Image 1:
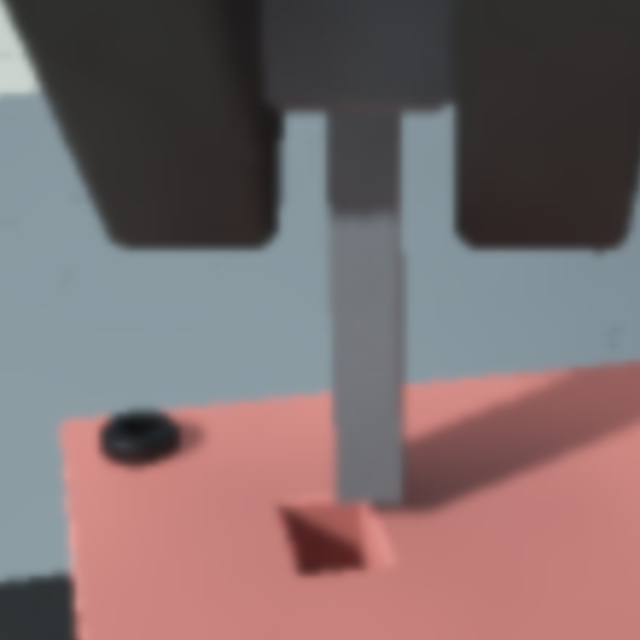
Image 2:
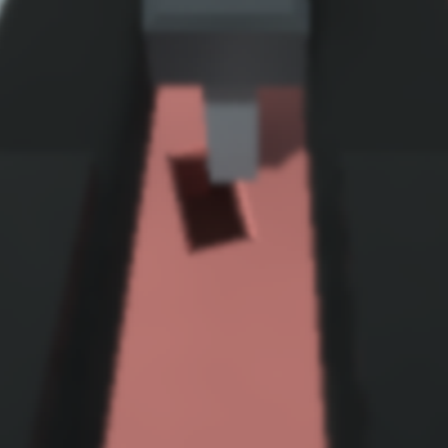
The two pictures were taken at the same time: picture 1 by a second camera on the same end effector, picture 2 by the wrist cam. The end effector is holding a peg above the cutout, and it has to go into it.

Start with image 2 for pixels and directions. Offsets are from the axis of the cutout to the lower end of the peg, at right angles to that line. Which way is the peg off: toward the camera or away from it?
Away from the camera, 4.8 mm.
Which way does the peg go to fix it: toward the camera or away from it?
Toward the camera, 4.8 mm.
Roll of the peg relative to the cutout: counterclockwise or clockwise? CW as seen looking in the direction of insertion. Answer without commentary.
clockwise
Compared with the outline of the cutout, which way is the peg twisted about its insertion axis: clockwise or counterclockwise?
It's twisted clockwise.
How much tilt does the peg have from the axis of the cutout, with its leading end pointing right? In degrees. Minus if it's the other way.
0
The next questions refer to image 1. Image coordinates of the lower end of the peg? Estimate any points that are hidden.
(370, 474)
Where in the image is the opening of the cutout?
(333, 531)
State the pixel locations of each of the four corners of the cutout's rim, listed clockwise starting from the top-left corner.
(282, 501), (361, 492), (388, 562), (303, 572)
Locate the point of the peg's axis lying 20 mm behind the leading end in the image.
(366, 206)
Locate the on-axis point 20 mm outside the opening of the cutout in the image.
(326, 258)
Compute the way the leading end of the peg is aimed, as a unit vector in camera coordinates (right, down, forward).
[0.00, 0.91, 0.40]
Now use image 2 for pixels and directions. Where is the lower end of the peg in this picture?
(234, 138)
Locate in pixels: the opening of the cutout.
(209, 194)
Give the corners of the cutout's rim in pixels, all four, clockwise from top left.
(170, 154), (227, 141), (250, 235), (191, 249)
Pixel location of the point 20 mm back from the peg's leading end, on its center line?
(231, 60)
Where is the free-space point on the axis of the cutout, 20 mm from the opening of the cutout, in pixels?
(203, 124)
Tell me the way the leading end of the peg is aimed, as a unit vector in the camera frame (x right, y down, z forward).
[0.00, 0.46, 0.89]
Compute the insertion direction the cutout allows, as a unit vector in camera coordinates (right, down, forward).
[0.00, 0.46, 0.89]
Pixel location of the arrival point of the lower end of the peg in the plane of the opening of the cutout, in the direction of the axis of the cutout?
(234, 143)
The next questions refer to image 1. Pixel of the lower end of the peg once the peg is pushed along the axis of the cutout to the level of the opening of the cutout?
(371, 494)
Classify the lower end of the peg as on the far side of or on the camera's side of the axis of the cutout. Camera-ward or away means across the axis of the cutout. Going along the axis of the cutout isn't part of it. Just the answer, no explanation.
far side
